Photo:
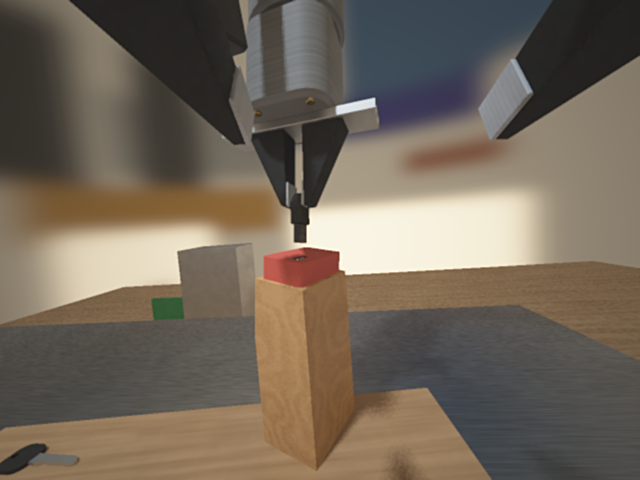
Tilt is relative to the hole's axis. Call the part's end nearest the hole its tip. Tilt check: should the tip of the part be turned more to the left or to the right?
left
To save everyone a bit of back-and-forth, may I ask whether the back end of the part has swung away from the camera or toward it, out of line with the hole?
Away
